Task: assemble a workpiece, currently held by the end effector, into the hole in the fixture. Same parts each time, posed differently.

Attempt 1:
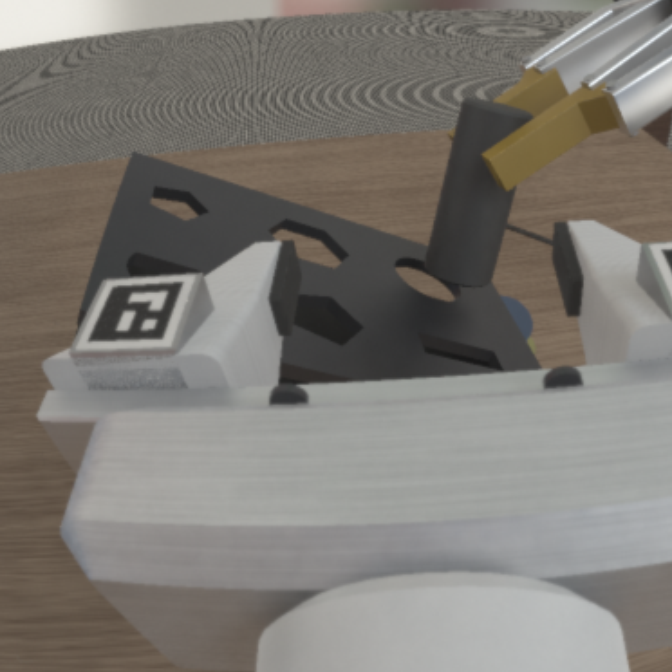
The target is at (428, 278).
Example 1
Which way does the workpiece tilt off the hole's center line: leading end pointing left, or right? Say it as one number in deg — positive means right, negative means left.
14

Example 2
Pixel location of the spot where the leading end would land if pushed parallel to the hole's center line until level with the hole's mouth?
(449, 288)

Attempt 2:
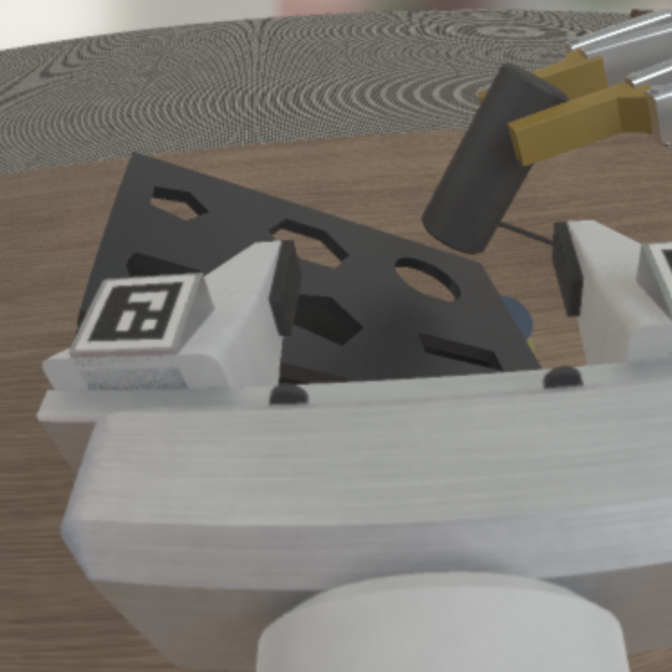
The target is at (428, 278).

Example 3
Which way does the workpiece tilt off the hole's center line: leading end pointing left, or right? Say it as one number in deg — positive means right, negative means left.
0

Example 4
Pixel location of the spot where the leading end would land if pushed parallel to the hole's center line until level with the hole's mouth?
(428, 278)

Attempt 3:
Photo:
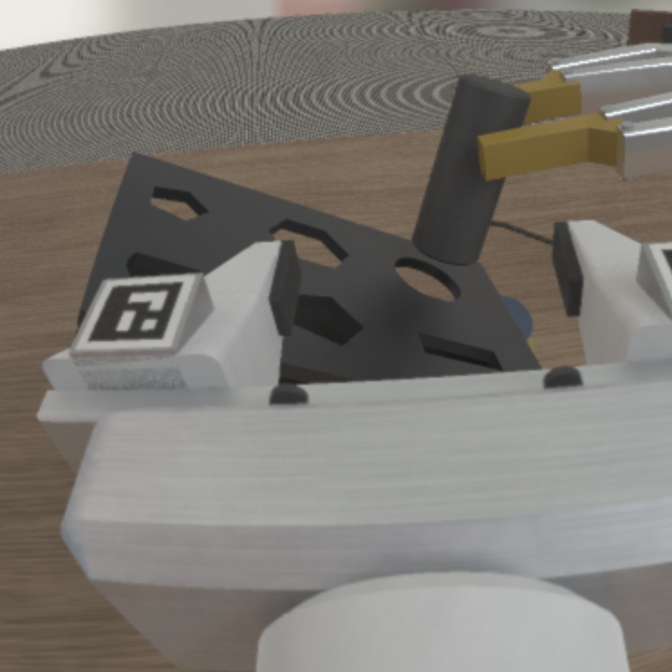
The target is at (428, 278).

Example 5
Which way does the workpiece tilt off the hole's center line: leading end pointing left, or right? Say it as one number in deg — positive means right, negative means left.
11

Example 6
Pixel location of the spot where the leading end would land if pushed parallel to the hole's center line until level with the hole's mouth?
(430, 277)

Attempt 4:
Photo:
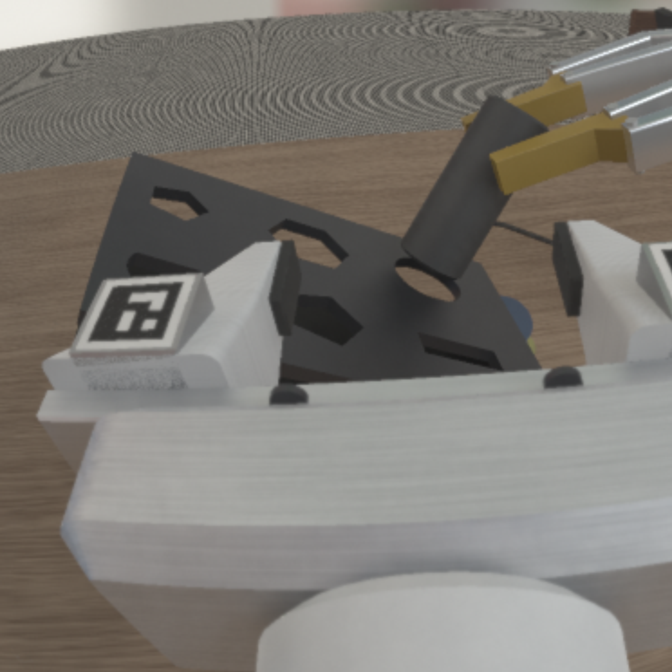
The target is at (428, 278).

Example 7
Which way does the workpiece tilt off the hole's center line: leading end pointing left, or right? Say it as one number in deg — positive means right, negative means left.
-3

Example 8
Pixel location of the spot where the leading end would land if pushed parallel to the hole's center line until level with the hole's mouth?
(421, 276)

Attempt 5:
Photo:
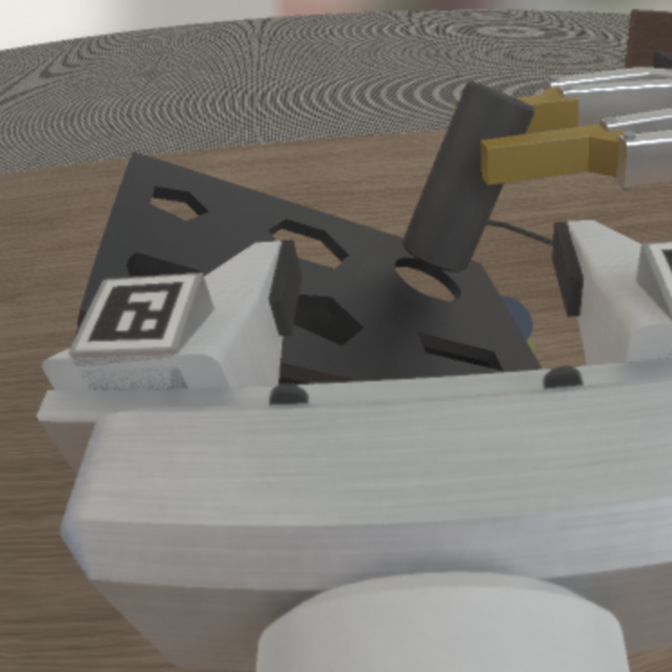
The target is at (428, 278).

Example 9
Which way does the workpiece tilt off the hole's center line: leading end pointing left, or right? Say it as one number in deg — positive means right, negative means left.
6

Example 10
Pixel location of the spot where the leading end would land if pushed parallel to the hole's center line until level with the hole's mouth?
(423, 276)

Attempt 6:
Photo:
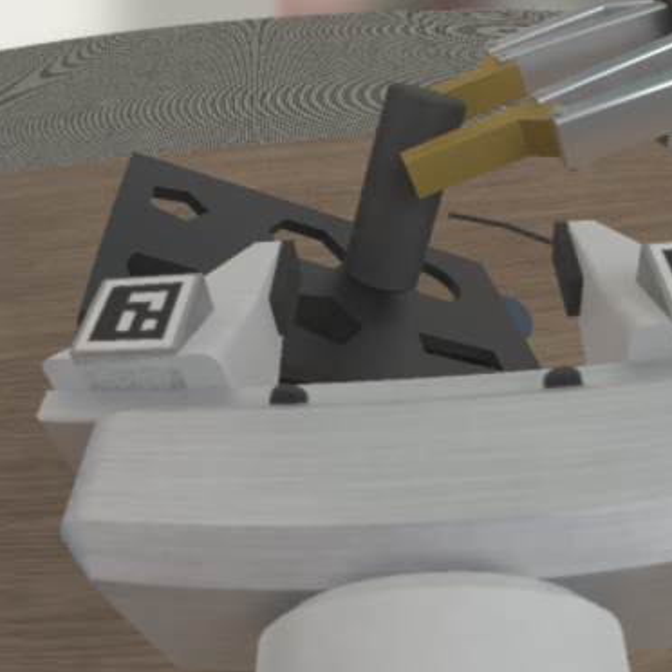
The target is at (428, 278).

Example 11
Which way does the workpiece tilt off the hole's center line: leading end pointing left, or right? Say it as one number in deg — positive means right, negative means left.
12

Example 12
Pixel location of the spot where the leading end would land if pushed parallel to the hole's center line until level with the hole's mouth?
(376, 283)

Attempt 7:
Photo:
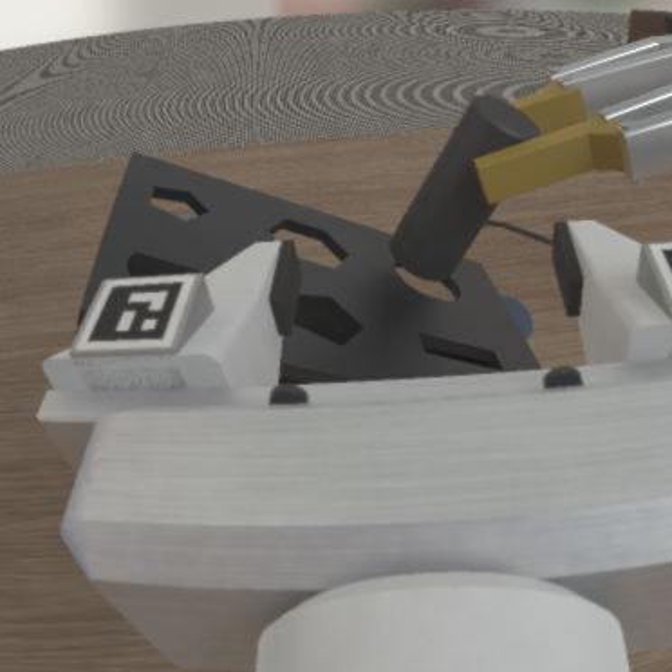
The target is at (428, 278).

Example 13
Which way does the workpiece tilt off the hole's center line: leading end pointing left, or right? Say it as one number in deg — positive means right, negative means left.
-3

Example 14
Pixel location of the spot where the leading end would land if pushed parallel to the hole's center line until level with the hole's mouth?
(412, 272)
